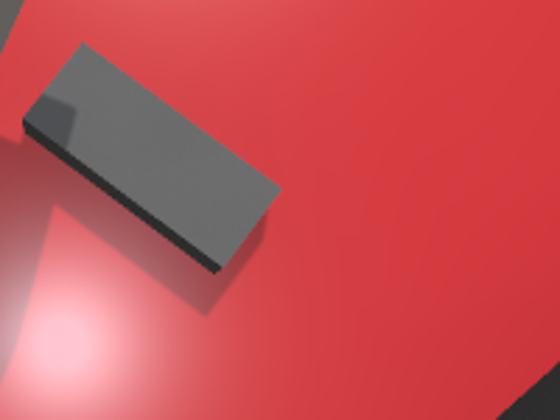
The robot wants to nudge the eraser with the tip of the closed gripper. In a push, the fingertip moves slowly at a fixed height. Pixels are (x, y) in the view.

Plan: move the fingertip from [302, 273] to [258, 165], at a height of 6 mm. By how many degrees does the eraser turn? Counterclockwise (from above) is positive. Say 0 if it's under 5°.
21
